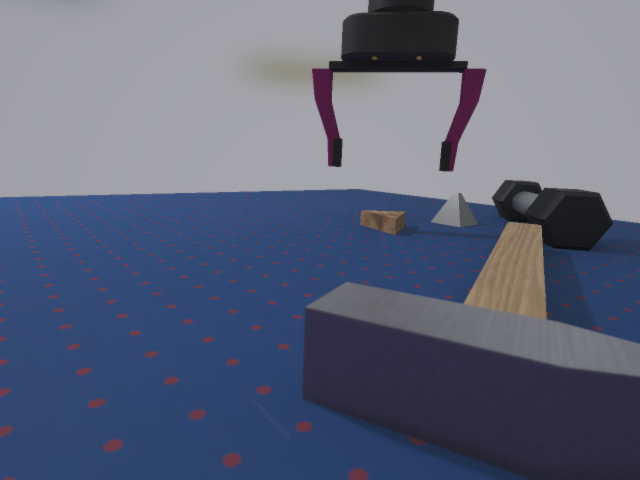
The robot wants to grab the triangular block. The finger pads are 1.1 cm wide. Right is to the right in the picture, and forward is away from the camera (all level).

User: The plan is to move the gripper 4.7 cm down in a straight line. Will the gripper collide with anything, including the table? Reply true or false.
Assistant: false
